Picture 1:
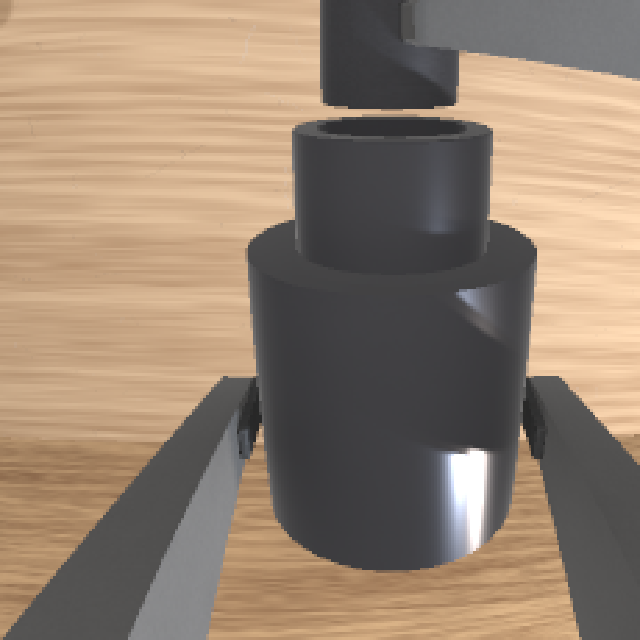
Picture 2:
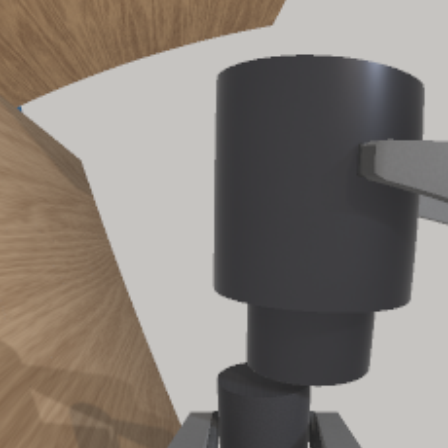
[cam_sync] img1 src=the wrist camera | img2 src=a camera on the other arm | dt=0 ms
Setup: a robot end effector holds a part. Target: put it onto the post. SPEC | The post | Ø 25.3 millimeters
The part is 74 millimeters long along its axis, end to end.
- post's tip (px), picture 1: (389, 100)
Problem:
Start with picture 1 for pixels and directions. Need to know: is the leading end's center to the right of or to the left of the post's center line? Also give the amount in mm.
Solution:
right, 0.5 mm
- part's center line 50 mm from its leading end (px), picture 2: (317, 175)
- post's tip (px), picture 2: (264, 377)
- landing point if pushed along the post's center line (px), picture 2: (307, 372)
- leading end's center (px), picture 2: (308, 362)
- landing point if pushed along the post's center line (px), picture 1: (392, 109)
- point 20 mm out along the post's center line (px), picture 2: (264, 304)
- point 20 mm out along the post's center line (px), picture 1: (389, 203)
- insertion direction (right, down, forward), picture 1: [0.01, -0.90, -0.44]
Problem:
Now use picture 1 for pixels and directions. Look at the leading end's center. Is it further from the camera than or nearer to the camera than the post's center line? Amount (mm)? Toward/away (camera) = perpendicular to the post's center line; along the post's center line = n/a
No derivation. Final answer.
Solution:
nearer, 12.6 mm
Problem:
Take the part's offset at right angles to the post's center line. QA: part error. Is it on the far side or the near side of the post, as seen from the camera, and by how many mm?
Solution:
Near side, 12.6 mm
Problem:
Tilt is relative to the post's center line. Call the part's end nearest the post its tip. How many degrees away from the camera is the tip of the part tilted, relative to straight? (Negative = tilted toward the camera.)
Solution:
2°
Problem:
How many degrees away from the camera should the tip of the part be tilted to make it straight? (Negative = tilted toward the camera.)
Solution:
-2°
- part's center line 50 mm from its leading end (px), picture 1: (391, 388)
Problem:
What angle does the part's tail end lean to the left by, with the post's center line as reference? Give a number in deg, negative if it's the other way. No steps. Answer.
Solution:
0
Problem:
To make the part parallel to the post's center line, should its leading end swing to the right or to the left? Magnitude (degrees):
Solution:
0°
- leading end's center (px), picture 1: (392, 126)
